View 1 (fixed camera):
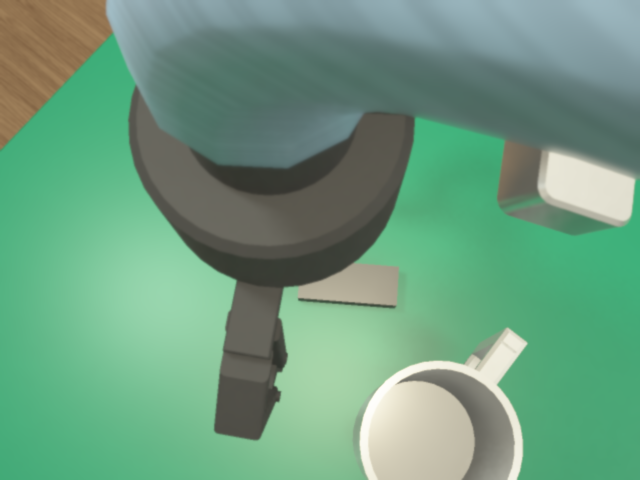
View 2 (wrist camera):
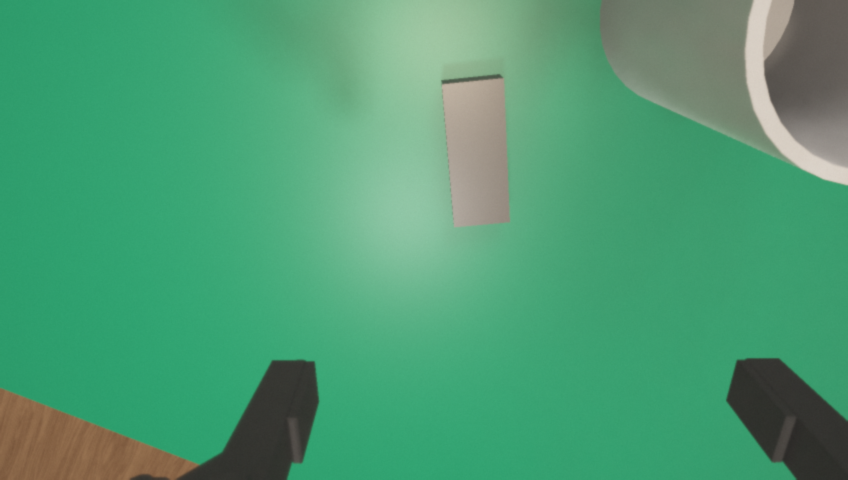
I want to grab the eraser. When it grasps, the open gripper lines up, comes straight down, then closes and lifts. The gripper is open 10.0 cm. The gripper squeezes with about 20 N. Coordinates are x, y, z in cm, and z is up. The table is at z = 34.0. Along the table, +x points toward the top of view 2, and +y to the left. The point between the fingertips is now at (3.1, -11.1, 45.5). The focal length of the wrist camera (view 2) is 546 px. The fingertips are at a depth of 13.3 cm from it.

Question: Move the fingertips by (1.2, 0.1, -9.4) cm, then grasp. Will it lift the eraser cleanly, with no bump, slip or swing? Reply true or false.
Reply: false
